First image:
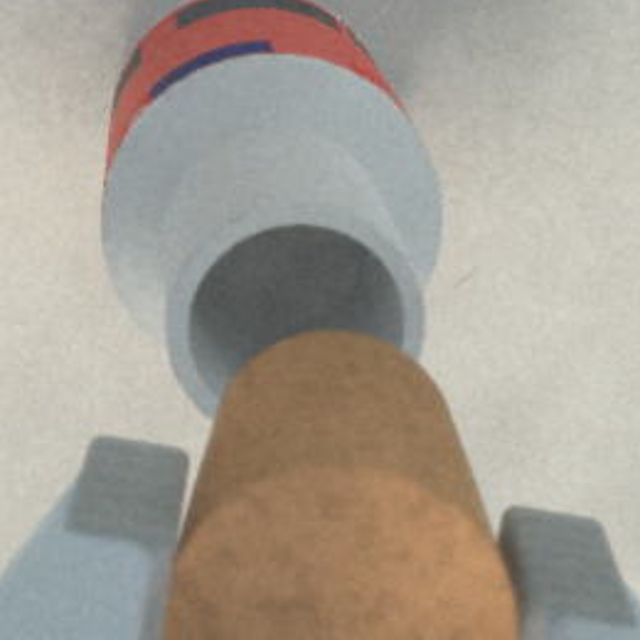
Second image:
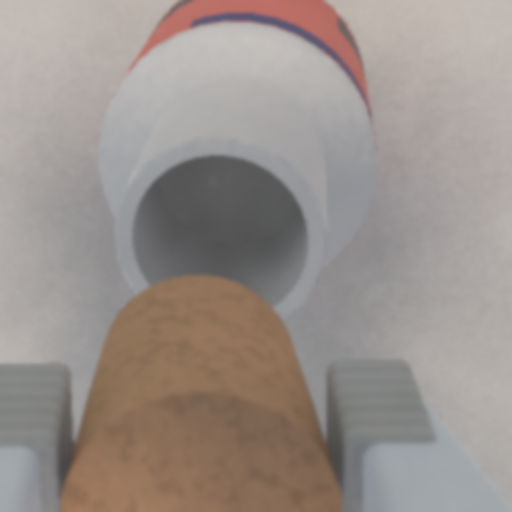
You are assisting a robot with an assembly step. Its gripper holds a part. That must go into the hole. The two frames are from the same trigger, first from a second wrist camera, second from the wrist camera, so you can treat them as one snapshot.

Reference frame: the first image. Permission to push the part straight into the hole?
Not yet. Swing the part's rear end 5.4° right and 2.4° away from the camera, pivoting on its leading end. Shift the part 0.9 mm left and 2.3 mm away from the camera. Then push it straight in.
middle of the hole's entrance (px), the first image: [296, 328]
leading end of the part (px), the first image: [333, 444]
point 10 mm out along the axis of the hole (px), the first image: [305, 364]
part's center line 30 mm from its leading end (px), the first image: [338, 623]
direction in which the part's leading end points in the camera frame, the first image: [0.04, -0.19, 0.98]
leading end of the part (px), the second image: [198, 366]
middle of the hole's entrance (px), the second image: [219, 239]
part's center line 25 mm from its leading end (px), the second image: [200, 487]
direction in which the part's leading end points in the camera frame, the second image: [0.04, -0.19, 0.98]
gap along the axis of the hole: 34.0 mm
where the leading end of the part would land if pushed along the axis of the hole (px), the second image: [220, 256]
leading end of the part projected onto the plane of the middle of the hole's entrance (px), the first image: [300, 308]
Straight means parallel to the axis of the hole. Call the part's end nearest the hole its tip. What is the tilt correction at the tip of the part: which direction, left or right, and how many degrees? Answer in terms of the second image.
Right, 5.8°
